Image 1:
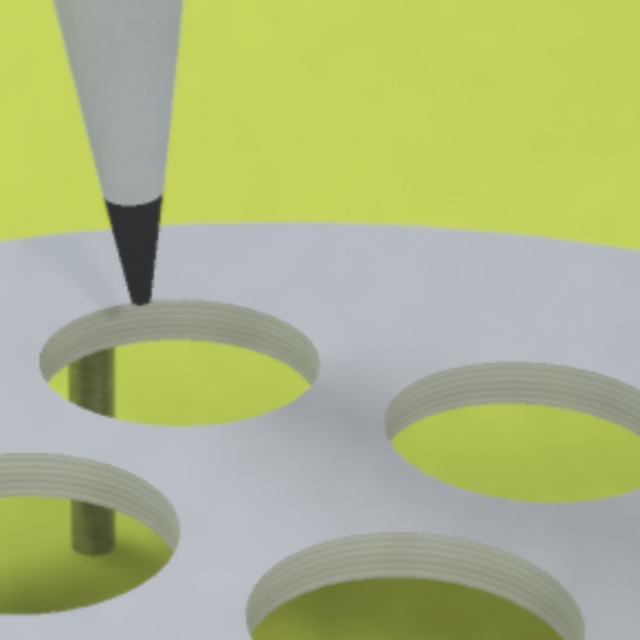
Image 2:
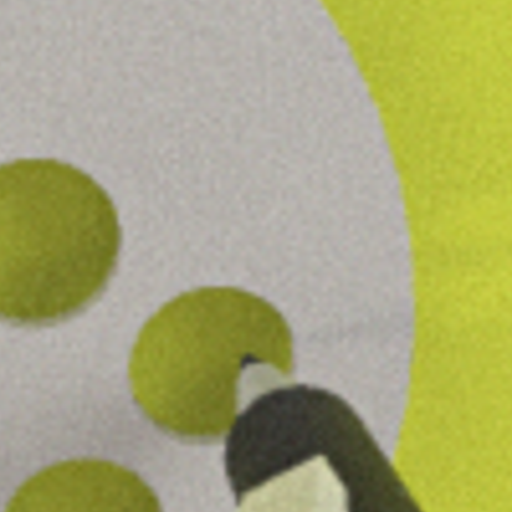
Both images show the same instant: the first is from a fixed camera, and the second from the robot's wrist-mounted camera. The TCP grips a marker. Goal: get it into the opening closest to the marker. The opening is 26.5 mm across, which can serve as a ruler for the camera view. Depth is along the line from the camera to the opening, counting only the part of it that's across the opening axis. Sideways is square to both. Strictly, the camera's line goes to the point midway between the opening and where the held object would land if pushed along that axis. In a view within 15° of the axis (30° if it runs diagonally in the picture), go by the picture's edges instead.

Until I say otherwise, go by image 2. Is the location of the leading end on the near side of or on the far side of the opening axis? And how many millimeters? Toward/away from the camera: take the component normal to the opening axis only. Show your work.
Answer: Image 2: leading end at (247, 359), opening at (214, 367)
Image 1: leading end at (141, 300), opening at (179, 359)
Let g be the gap along the axis, d the offset away from image 2's camera, and s the offset to the right in image 2
s ≈ 5.1 mm
In image 2 it looks 1.1 mm out along the axis: 0.39 g + 0.92 d - 0.02 s = 1.1
In image 1 it looks 5.5 mm out along the axis: 0.9 g + 0.29 d + 0.34 s = 5.5
Solving: g = 4.4 mm, d = -0.5 mm
Final answer: 0.5 mm to the near side

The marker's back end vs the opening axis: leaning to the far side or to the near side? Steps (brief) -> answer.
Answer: If it were straight, the marker would be seen about 23° from end-on
It's seen about 18° from end-on
Its back end leans 23 - 18 = 5° to the near side, so its leading end points to the far side
Final answer: Near side
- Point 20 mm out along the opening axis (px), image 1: (182, 154)
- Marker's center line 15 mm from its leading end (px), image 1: (130, 151)
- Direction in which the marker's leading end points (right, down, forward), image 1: [0.07, 0.76, 0.65]
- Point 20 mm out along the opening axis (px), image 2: (237, 416)
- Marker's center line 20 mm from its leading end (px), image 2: (267, 398)
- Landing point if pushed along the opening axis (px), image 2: (242, 349)
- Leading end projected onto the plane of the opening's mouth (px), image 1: (140, 342)
